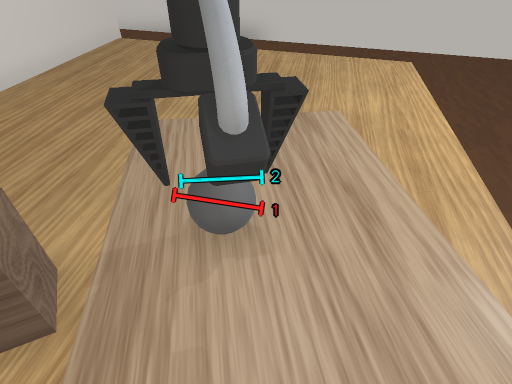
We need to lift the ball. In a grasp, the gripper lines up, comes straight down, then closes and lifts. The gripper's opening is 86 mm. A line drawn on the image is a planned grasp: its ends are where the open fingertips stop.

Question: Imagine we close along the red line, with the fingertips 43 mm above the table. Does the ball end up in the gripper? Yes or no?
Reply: Yes
